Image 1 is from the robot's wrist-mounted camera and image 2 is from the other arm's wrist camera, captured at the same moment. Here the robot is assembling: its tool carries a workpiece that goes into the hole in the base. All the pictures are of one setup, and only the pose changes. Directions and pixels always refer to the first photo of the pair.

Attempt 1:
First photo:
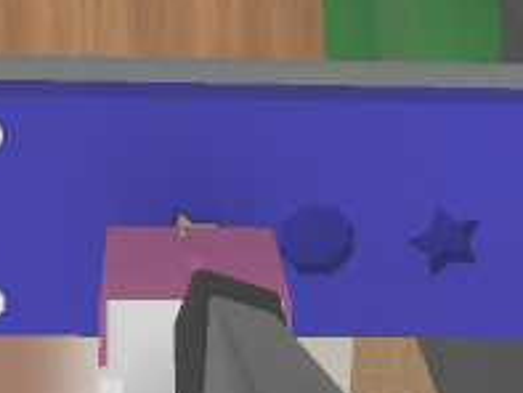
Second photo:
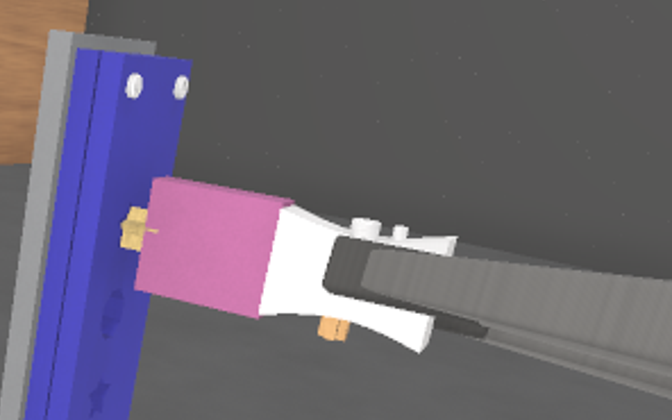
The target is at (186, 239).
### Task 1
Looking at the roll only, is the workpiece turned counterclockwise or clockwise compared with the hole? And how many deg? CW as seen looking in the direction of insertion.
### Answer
0°
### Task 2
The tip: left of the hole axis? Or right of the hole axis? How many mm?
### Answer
Right, 0.3 mm
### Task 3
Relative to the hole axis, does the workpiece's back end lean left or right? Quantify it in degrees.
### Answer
0°
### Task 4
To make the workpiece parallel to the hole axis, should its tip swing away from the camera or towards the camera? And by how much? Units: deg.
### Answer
0°

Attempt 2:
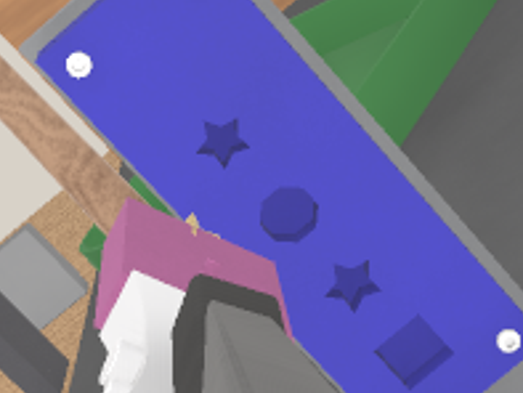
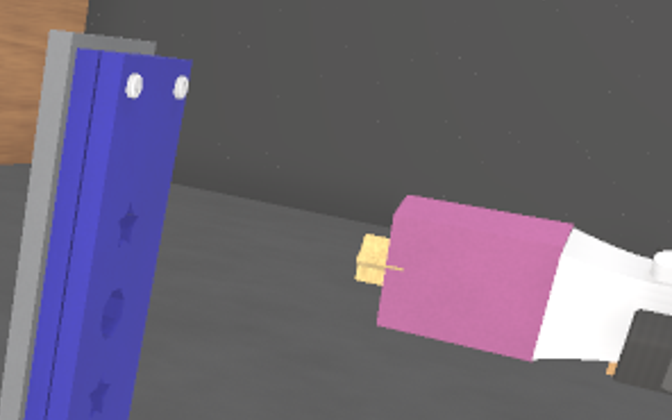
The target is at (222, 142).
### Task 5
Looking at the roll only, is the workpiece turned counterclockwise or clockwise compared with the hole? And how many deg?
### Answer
Counterclockwise, 23°
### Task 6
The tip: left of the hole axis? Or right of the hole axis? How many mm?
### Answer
Left, 8.8 mm
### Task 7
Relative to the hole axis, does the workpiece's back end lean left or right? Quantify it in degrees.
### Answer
Left, 2°
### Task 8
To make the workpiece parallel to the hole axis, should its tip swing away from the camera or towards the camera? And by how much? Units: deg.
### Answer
Away, 1°

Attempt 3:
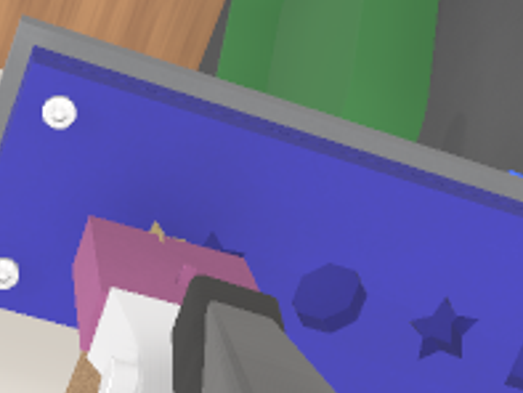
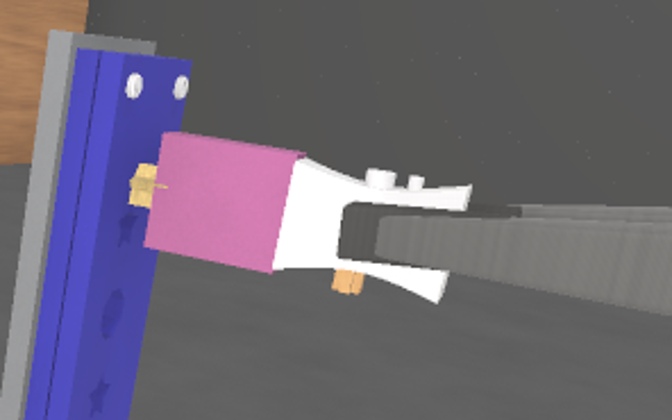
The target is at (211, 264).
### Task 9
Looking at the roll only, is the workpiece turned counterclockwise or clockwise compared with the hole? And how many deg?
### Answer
Counterclockwise, 1°
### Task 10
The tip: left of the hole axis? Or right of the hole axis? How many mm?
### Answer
Left, 7.2 mm
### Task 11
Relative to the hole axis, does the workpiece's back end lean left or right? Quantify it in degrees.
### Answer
Right, 1°
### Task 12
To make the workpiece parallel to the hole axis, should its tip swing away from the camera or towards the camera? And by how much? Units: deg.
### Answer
Towards, 2°

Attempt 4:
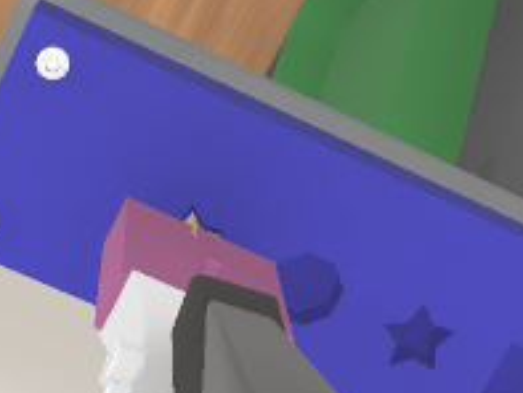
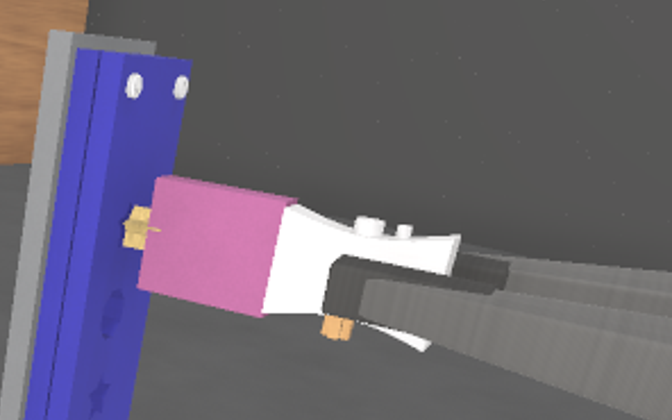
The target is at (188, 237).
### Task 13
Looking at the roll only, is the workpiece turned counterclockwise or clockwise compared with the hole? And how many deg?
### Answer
0°
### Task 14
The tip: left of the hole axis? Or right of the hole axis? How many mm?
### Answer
0.0 mm
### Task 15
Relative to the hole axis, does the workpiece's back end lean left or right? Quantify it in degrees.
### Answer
0°
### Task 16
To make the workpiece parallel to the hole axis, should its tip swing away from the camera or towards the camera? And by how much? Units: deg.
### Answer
0°
